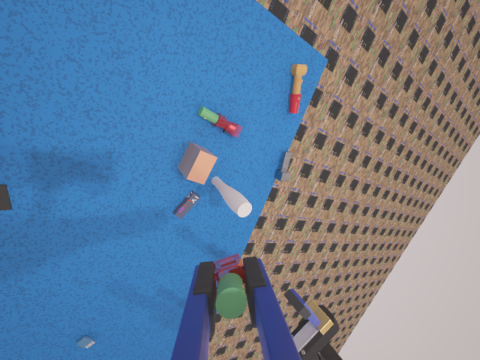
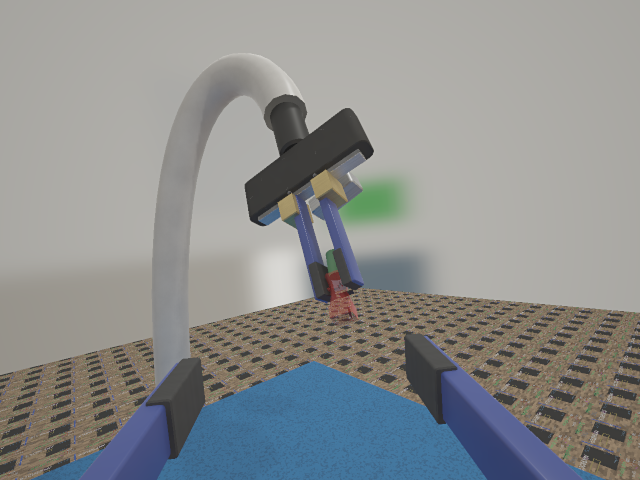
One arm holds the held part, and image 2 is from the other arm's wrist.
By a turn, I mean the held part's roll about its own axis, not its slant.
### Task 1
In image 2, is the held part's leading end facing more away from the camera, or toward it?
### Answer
Toward
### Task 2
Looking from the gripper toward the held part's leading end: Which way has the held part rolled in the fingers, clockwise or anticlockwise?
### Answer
Anticlockwise
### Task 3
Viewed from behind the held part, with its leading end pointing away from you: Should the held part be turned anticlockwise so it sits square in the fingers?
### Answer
No
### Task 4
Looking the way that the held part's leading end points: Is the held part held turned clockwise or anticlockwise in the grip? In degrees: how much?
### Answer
12° anticlockwise
